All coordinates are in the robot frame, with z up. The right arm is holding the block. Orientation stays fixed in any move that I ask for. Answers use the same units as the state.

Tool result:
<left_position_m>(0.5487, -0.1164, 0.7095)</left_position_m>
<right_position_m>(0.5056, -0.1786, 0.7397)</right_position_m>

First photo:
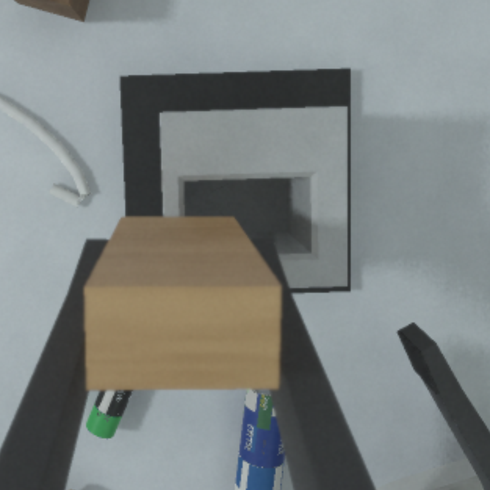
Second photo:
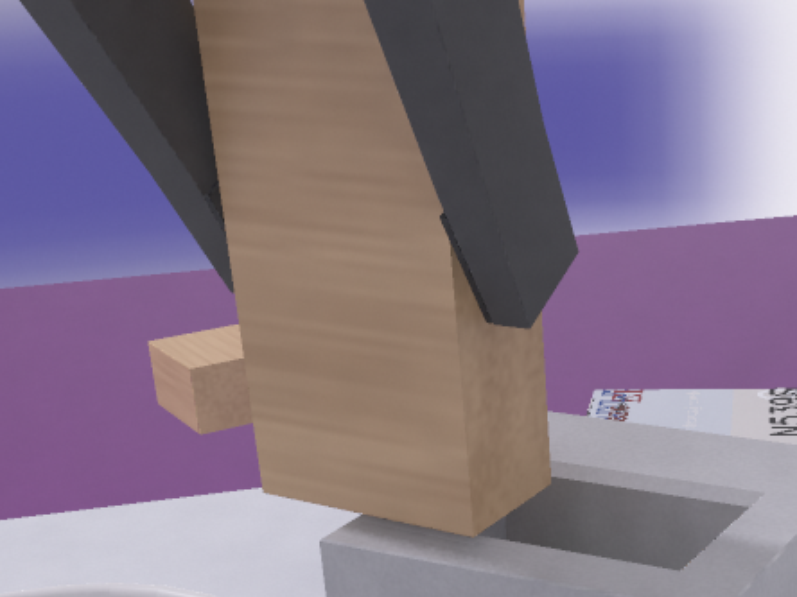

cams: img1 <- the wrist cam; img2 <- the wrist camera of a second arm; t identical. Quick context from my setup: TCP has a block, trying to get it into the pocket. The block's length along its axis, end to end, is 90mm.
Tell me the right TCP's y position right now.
-0.1786
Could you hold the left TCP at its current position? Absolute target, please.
(0.5487, -0.1164, 0.7095)
